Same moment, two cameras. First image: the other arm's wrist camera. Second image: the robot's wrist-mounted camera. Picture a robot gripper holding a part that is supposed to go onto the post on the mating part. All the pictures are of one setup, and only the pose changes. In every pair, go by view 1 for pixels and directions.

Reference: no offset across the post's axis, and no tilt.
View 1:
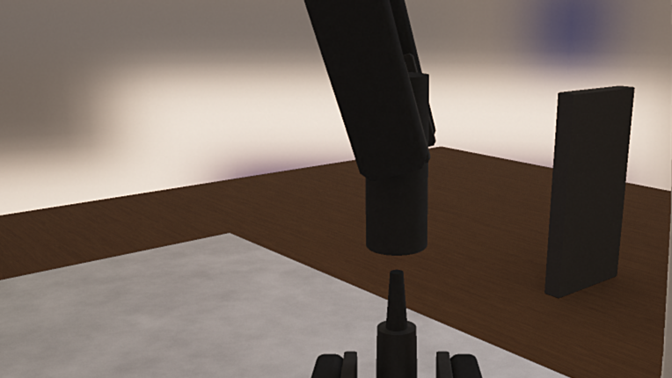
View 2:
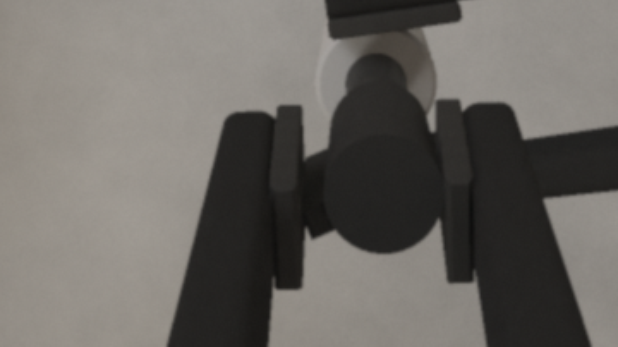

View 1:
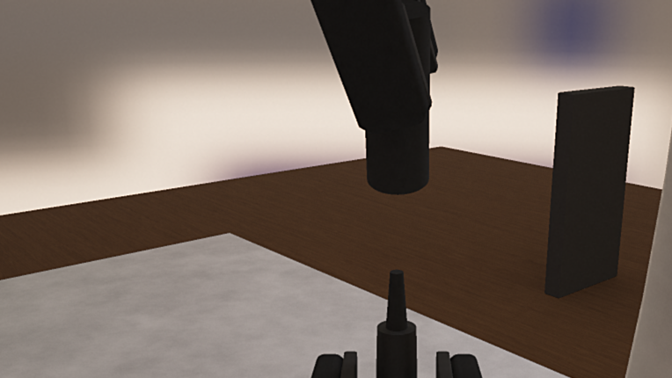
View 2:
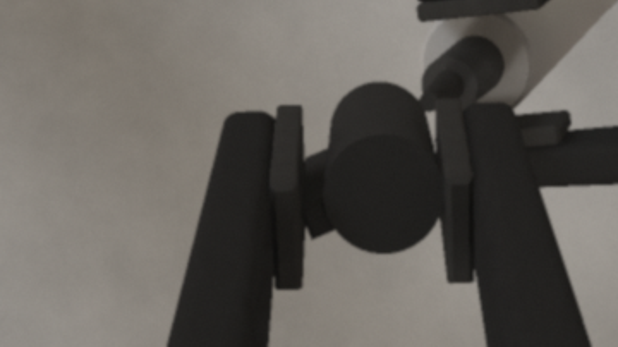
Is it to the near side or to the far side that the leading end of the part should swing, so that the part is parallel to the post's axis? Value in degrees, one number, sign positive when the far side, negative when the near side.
-16.5

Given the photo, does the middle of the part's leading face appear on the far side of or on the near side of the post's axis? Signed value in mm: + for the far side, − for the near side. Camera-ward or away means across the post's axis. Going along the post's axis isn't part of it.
1.4

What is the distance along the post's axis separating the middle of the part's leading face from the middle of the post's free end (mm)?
15.6

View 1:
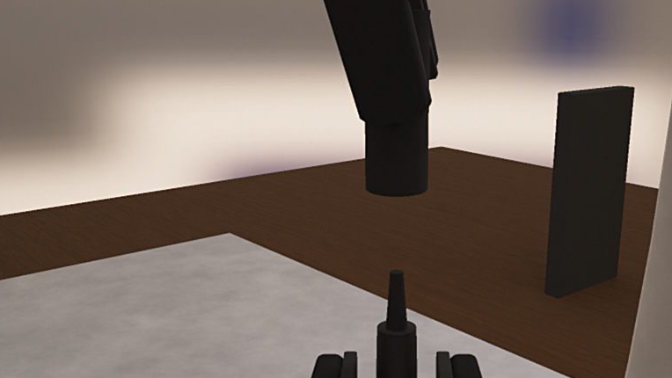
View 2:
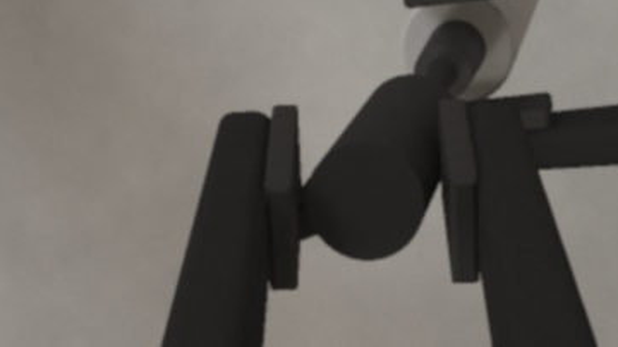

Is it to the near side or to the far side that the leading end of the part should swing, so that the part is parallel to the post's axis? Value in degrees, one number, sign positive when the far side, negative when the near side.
-0.1

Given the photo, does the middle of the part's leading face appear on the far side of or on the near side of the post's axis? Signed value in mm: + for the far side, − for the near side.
0.0

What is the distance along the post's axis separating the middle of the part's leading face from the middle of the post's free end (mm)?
14.3

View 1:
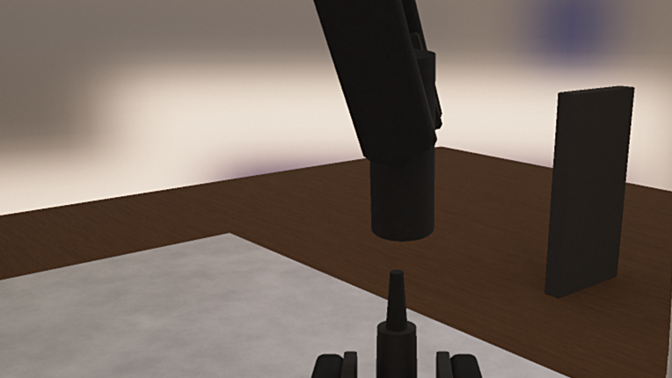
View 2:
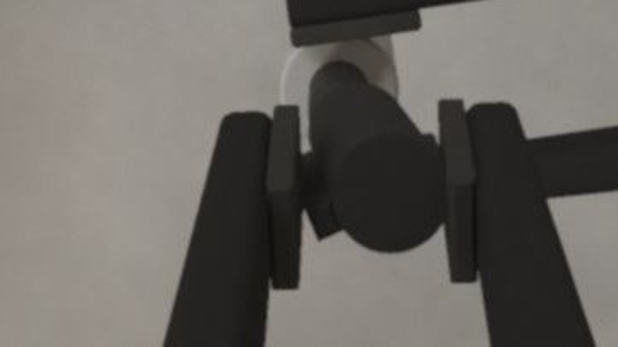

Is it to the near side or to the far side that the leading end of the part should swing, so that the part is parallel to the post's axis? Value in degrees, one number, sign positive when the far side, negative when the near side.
-6.0

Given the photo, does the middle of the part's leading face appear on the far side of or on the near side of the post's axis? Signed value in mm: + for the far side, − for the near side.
-2.5

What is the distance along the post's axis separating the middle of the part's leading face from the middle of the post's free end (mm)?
8.1

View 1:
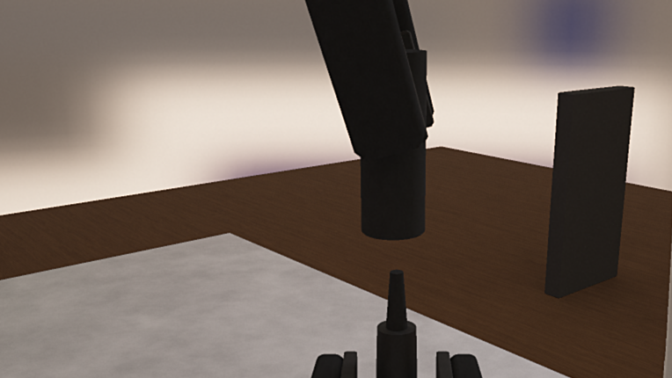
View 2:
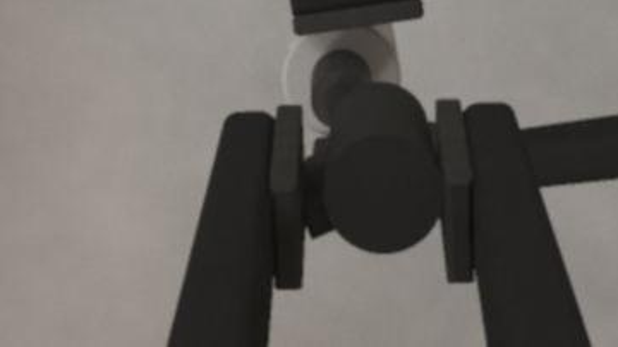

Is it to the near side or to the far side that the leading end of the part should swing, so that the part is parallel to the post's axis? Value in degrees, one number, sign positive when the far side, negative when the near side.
0.0

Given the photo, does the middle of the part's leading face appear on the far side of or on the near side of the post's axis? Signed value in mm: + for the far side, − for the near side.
-4.3

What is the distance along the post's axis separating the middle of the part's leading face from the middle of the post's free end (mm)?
8.4
